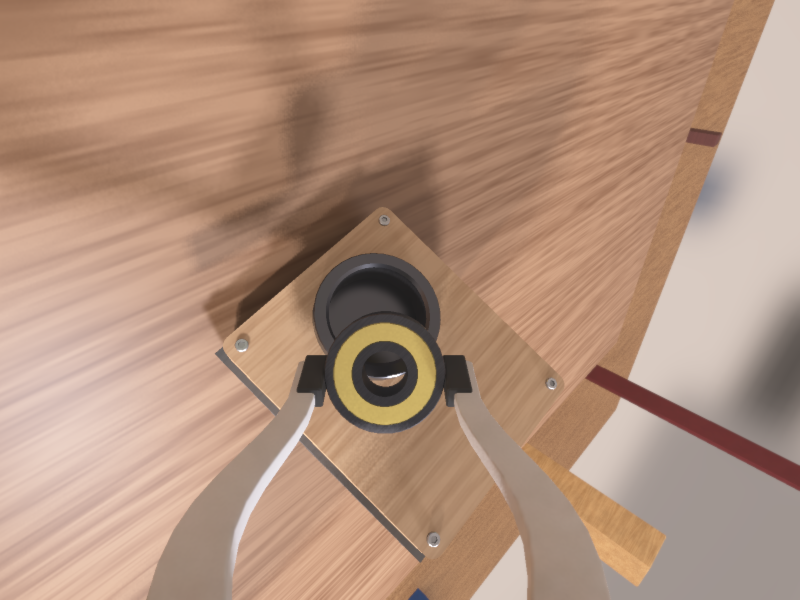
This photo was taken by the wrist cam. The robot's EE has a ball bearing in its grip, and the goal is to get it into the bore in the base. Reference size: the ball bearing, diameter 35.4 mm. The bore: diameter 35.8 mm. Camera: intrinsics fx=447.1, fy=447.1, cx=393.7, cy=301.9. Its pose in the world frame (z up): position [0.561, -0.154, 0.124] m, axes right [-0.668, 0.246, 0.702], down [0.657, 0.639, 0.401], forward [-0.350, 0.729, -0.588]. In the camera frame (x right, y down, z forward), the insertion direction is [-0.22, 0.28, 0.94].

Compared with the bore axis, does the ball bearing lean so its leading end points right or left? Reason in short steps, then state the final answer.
Leading end at (385, 365)
10 mm back along its center line: (385, 371)
If it were straight, that would be at (392, 361)
The difference has a component of 6.8 px left
At about 3.26 px/mm, that's 6.8 / 3.26 = 2.1 mm
Its tail end leans asin(2.1 / 10) = 12° that way, so its leading end points right
Answer: right
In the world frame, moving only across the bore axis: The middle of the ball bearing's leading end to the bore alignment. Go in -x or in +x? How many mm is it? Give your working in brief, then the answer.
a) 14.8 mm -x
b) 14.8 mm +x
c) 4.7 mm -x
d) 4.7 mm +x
Move right ≈ -0.2 mm, along [-0.68, 0.43, 0.59]
Move down in the image ≈ -20.5 mm, along [0.73, 0.41, 0.55]
x: -0.2 × -0.68 + -20.5 × 0.73 = -14.8 mm
Answer: a
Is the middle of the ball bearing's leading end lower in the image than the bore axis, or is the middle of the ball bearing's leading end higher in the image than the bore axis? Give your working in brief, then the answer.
Leading end at (385, 365), bore at (379, 312)
Gap along the axis ≈ 11.0 mm
Pushed straight in, it lands at (379, 370)
Its miss has a component of 57.4 px down in the image
Scale that way ≈ 2.8 px/mm
Offset = 57.4 / 2.8 = 20.5 mm
Answer: lower
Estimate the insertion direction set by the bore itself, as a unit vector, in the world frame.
[0.00, 0.81, -0.59]
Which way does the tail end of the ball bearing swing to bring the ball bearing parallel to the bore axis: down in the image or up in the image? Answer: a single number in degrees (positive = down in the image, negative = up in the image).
-18
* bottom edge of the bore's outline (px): (378, 362)
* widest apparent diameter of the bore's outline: 100 px
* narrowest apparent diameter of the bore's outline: 94 px
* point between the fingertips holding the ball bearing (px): (385, 363)
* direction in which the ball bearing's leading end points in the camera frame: [0.00, -0.03, 1.00]
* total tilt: 22 deg
